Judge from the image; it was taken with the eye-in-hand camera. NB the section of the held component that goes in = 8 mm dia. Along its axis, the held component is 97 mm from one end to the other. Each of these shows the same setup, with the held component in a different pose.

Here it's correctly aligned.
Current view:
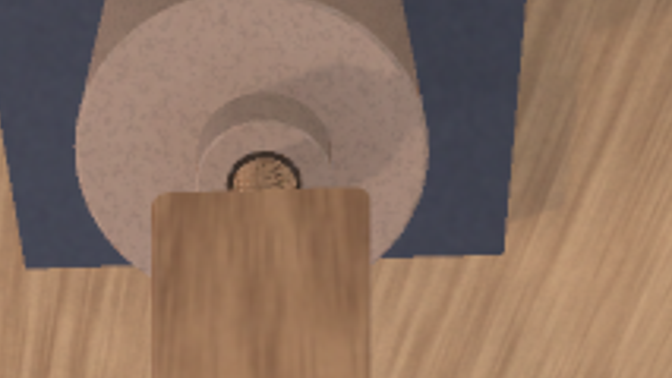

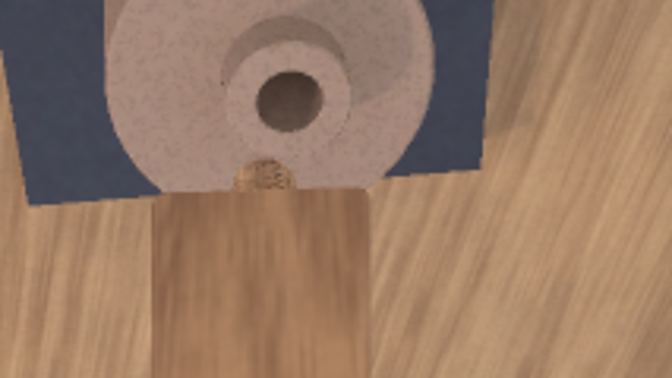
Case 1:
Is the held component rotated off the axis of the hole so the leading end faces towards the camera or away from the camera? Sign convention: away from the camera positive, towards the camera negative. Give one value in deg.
3
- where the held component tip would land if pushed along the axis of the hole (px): (251, 116)
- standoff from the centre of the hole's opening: 17.4 mm

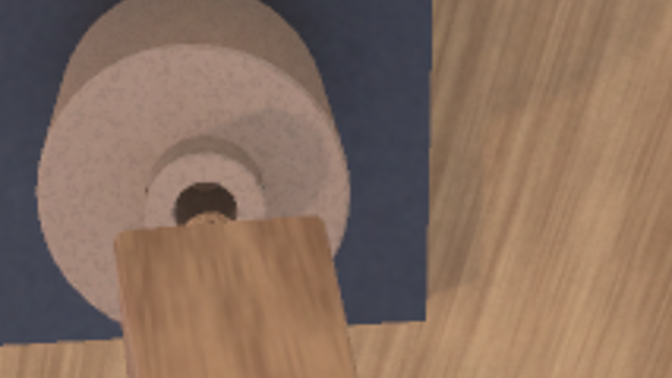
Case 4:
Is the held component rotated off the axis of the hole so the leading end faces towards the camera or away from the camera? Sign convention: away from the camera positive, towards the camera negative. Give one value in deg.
-2
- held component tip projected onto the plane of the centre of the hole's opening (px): (207, 189)
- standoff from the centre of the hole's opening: 18.6 mm

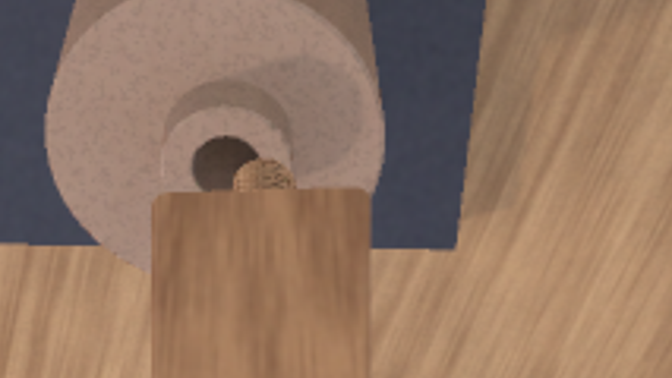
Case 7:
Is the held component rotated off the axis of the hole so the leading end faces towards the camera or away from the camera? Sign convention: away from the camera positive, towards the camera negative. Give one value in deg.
0
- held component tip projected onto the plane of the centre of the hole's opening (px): (264, 155)
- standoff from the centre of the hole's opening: 7.7 mm

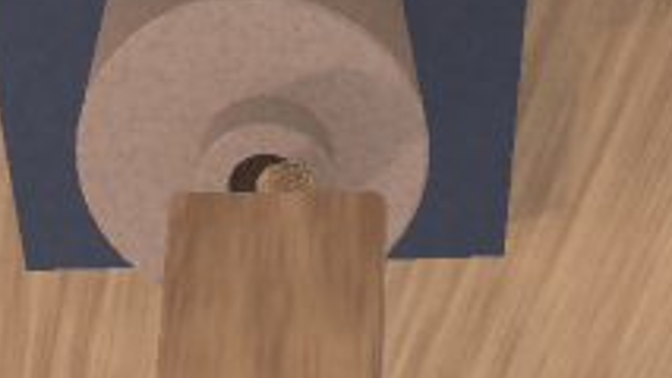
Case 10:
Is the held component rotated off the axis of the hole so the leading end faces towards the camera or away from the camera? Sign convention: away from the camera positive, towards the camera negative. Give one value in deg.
0
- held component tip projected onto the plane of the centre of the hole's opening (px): (287, 187)
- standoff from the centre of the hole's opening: 0.3 mm

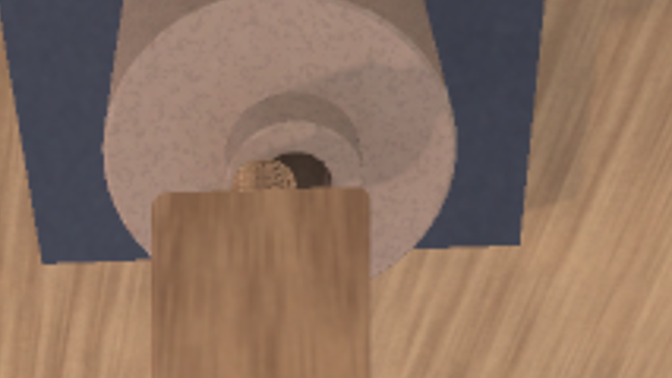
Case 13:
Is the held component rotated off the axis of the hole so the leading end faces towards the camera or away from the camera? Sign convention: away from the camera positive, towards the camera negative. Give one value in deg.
1
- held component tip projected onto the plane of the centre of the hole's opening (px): (264, 184)
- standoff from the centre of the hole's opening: 0.2 mm

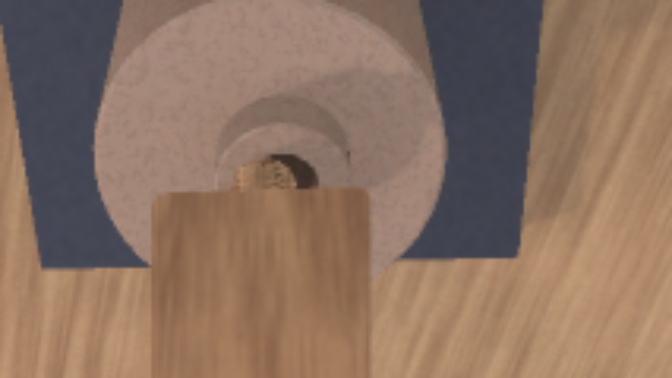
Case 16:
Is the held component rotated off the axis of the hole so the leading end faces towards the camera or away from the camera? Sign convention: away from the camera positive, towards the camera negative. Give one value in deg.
0
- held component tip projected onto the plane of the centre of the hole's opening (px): (264, 183)
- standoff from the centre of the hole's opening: 0.5 mm

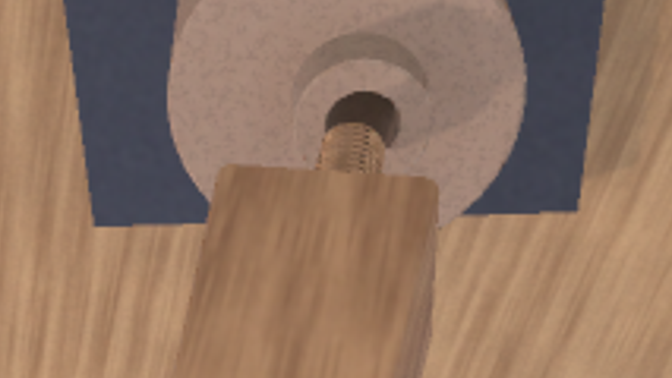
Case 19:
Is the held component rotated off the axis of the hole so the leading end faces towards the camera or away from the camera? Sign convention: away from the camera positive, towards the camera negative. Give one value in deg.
-4
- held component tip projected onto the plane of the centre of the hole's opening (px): (351, 135)
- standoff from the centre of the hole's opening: 3.7 mm
